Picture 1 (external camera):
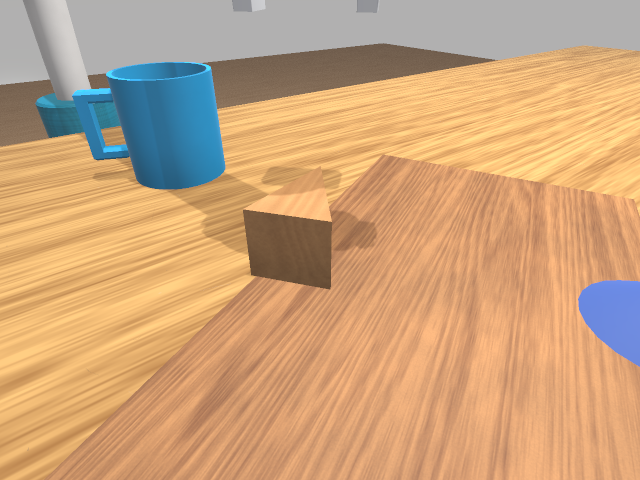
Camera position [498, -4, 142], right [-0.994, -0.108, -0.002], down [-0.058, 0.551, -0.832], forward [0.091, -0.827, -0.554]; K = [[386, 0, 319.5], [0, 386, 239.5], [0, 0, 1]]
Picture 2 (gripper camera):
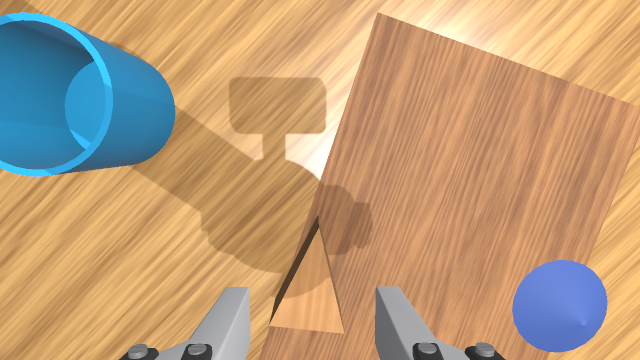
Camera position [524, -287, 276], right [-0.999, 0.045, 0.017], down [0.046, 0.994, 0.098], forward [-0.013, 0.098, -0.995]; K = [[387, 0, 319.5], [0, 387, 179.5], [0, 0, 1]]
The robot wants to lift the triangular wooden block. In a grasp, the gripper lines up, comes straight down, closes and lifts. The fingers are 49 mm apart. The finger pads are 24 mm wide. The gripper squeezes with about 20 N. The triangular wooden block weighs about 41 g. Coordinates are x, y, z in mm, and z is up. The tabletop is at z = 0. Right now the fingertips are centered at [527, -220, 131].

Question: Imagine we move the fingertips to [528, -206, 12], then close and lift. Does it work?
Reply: Yes.
